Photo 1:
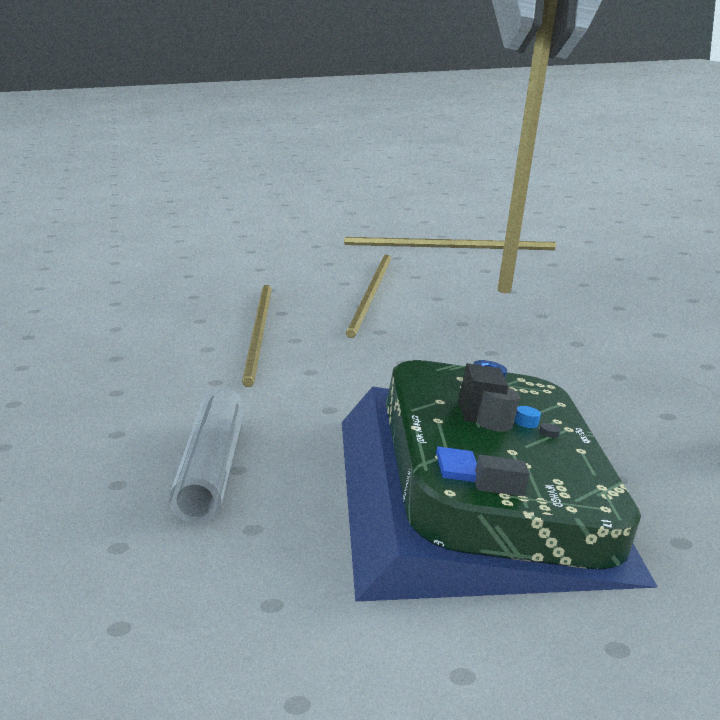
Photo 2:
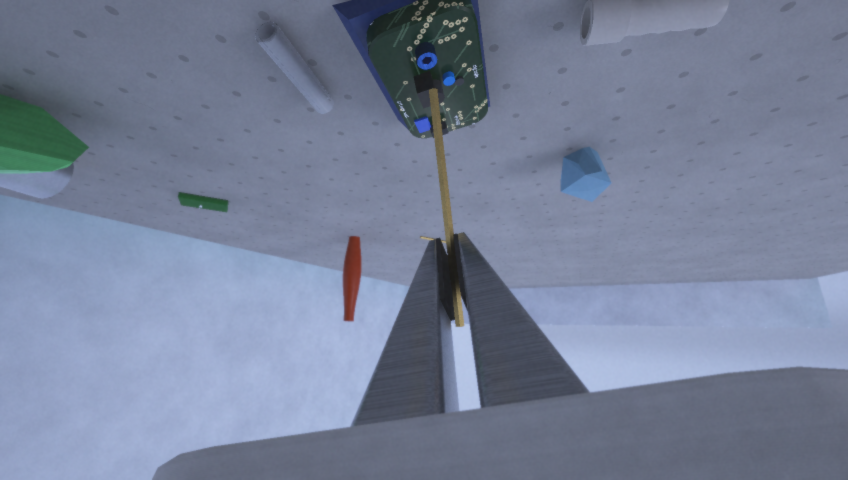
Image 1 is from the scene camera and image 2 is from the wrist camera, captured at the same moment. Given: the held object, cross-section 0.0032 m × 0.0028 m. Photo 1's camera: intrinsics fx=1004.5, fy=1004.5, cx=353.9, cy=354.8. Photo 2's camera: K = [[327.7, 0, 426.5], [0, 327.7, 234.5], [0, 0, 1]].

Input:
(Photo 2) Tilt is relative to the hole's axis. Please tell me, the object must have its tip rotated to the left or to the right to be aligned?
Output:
To the left.
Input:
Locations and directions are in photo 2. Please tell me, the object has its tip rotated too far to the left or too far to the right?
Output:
Too far to the right.
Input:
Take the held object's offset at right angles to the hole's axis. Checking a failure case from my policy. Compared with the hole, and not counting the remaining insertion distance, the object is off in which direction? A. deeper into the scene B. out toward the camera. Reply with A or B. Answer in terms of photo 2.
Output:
B
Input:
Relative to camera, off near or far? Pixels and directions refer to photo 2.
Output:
Near
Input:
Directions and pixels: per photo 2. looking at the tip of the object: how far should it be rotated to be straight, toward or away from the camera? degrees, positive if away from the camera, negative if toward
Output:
+13°
